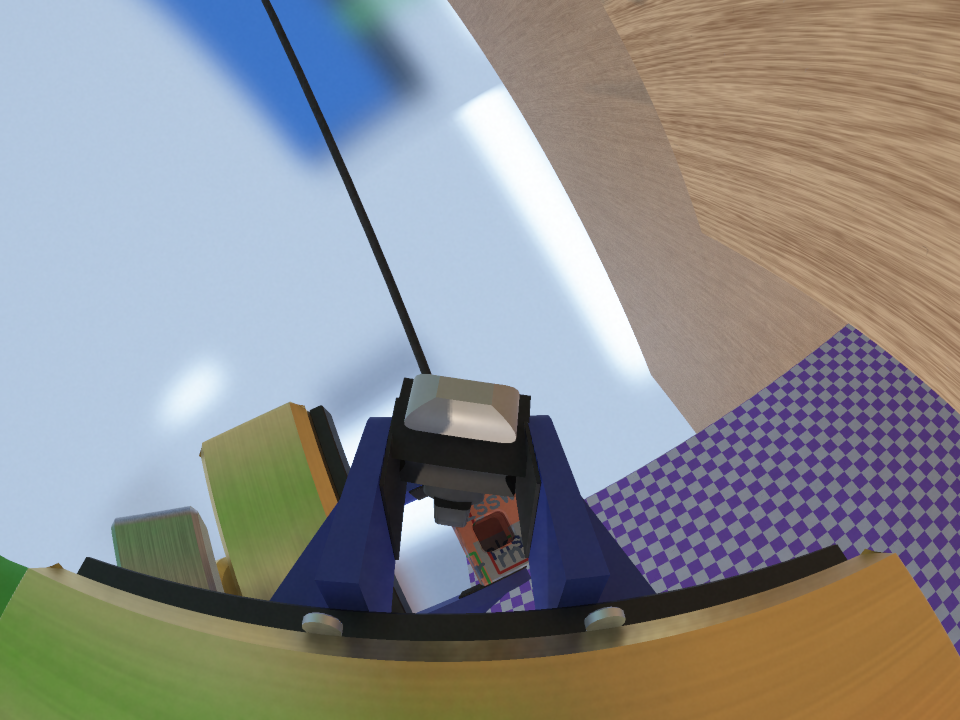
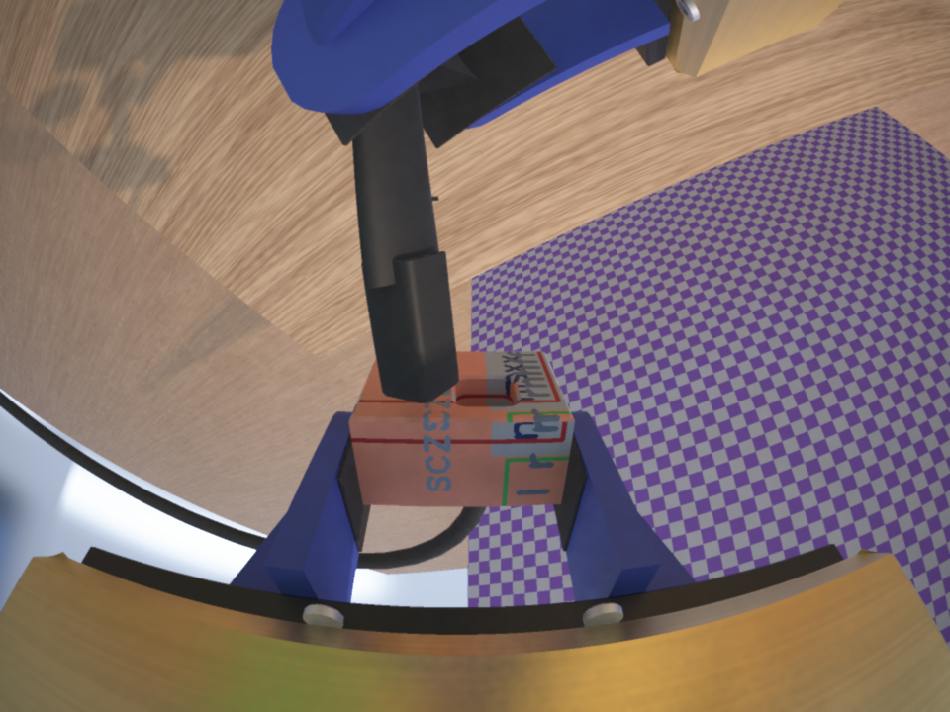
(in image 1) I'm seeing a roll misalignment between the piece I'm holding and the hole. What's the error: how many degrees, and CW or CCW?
33° CW
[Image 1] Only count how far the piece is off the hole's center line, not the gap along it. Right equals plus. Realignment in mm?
13.5 mm
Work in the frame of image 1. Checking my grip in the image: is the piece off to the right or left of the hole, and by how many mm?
Left, 13.5 mm
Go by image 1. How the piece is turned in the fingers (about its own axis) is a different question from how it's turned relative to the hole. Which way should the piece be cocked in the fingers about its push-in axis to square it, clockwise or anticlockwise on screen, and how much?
anticlockwise, 9°
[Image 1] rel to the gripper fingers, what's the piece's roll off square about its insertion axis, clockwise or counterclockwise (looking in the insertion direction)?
clockwise
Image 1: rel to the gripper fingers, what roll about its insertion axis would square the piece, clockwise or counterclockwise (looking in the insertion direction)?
counterclockwise
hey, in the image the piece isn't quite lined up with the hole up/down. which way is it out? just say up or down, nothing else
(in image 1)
up
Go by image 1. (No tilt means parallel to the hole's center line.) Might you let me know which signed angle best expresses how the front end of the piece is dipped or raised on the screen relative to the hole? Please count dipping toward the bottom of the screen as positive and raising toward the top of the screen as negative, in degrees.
+7°
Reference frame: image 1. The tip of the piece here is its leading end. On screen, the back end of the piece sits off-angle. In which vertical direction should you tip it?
Down
